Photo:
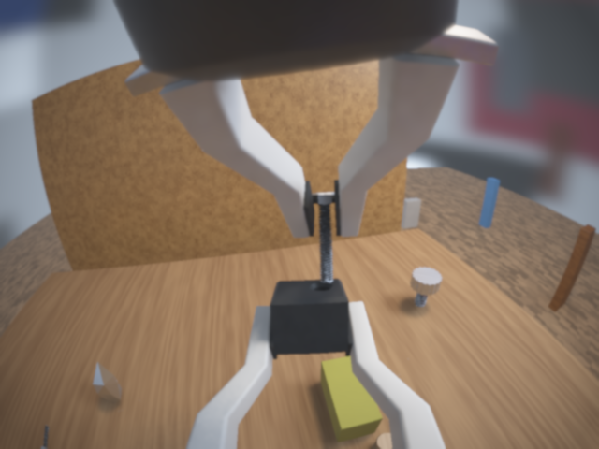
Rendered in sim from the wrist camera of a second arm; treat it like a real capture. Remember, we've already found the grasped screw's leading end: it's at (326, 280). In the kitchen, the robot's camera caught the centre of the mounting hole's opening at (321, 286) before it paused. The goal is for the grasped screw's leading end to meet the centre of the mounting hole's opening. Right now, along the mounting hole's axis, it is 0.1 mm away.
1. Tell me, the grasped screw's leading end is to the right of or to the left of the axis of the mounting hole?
Right

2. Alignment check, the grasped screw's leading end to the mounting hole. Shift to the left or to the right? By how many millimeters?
Left, 2.3 mm

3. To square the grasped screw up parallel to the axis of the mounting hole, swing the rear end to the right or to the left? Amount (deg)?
0 degrees

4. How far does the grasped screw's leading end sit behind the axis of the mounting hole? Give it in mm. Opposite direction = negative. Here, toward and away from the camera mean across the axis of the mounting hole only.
6.3

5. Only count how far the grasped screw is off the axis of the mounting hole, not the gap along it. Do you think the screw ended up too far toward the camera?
No
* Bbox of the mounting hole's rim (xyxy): [313, 283, 329, 289]
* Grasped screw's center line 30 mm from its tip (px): (324, 213)
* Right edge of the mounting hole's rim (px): (329, 286)
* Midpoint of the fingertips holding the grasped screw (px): (325, 223)
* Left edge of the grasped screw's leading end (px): (320, 281)
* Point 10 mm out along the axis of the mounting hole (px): (320, 263)
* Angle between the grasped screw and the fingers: 50 degrees
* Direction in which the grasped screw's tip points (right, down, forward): [0.05, 0.99, 0.13]
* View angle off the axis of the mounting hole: 68 degrees
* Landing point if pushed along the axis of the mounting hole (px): (326, 281)
